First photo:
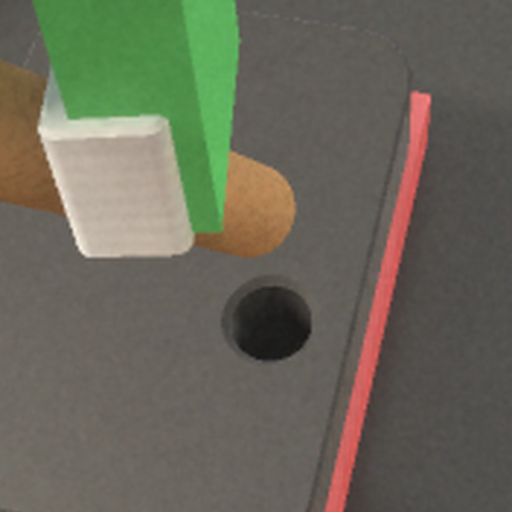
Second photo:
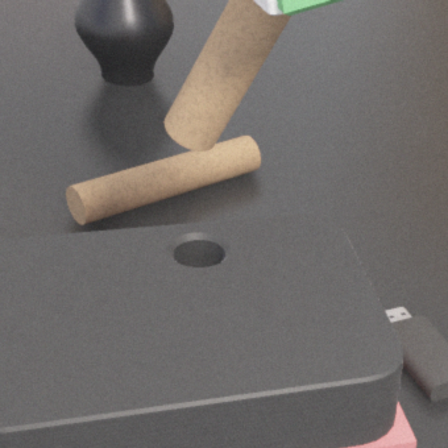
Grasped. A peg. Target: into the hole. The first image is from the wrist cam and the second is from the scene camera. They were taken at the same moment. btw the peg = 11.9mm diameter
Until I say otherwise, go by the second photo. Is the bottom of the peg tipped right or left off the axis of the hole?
left
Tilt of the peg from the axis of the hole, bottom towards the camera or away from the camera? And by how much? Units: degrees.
away, 12°
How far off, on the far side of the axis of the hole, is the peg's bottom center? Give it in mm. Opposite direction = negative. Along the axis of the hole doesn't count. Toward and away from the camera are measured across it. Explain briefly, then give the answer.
The second photo: bottom at [190, 131], hole at [199, 249]
The first photo: bottom at [251, 210], hole at [270, 319]
Let g be the gap along the axis, d the offset away from the second photo's camera, and s the offset to the right in the second photo
s ≈ -1.4 mm
In the second photo it looks 25.7 mm out along the axis: 0.83 g + 0.56 d = 25.7
In the first photo it looks 0.4 mm across the axis (right is positive): 0.84 d - 0.55 s = 0.4
Solving: g = 31.3 mm, d = -0.4 mm
Answer: -0.4
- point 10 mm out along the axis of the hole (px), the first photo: [265, 292]
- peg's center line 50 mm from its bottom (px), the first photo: [16, 137]
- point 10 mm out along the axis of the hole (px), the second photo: [198, 213]
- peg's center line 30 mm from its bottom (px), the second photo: [249, 26]
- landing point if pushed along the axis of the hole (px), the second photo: [193, 250]
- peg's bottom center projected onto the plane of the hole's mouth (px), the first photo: [271, 310]
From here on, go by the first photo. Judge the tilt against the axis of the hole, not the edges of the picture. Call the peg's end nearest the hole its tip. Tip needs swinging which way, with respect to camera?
Toward the camera.
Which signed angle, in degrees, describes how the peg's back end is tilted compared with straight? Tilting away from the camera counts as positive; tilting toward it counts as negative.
-15°
